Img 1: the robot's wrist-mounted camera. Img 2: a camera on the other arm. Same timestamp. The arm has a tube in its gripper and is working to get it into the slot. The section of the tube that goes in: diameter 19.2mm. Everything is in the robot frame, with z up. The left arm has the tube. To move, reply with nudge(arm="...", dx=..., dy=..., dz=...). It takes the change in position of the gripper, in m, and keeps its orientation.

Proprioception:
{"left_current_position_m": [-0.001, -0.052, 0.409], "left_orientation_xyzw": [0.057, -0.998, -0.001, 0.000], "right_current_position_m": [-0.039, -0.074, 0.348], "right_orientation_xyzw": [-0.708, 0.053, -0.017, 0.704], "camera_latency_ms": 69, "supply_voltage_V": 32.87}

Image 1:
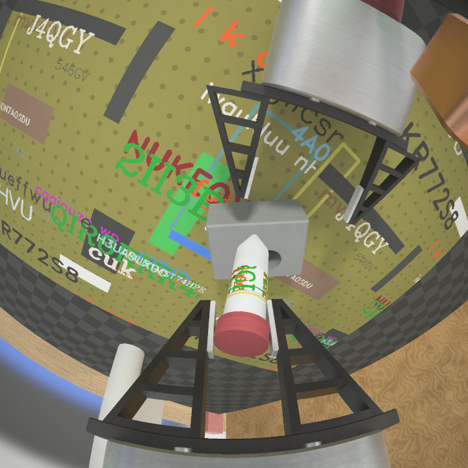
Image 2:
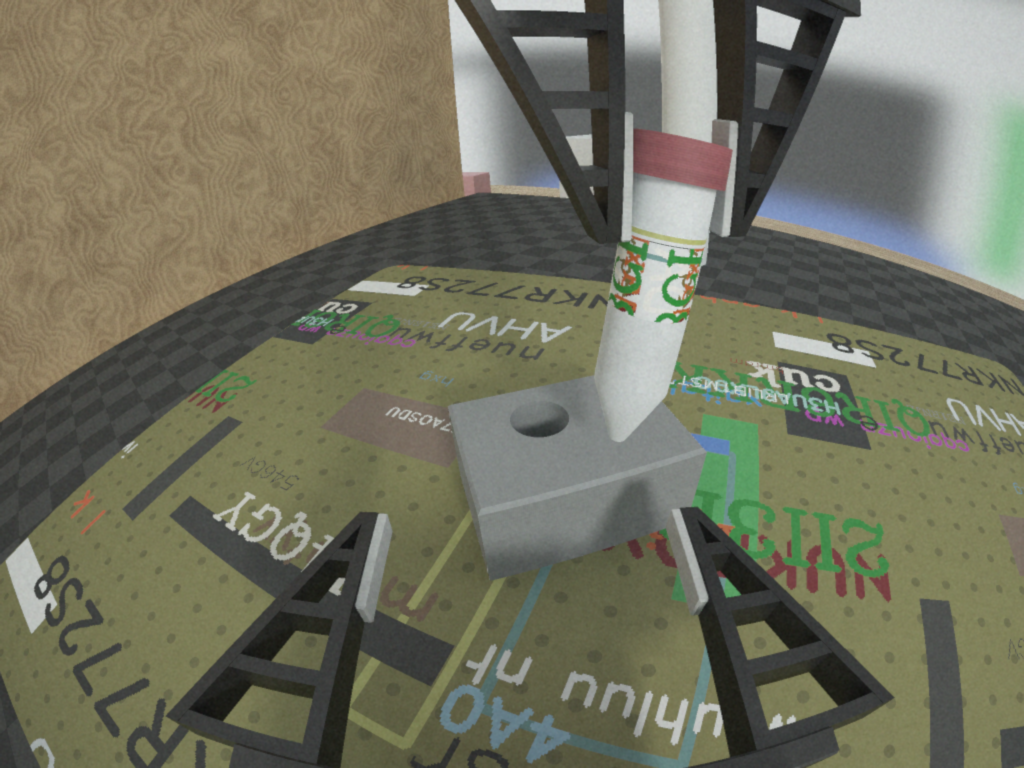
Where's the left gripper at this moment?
[-0.001, -0.052, 0.409]

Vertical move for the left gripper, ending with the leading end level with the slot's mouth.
nudge(arm="left", dx=0.000, dy=0.000, dz=-0.014)

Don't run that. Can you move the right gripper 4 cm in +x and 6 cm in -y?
nudge(arm="right", dx=0.040, dy=-0.060, dz=0.000)
